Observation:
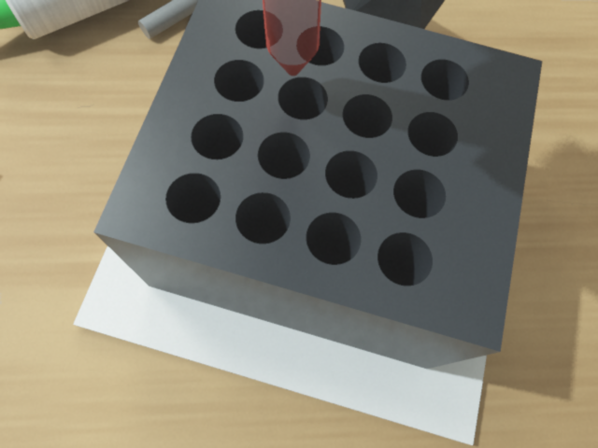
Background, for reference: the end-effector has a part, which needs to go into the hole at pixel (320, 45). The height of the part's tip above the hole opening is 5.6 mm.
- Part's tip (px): [293, 71]
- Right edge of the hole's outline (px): [344, 48]
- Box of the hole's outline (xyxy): [296, 26, 344, 65]
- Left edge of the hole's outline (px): [296, 43]
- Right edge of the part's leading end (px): [299, 71]
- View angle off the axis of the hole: 39°
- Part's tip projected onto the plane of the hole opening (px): [292, 87]
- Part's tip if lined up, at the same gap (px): [322, 27]
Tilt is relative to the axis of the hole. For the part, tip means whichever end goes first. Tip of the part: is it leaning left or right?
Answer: Right.
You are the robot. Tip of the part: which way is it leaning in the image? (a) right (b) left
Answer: a
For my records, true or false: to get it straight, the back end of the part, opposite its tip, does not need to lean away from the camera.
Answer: False
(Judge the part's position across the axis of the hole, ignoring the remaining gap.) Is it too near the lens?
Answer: Yes
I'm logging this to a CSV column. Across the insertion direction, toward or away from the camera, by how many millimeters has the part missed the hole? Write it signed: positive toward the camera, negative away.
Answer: 11.5
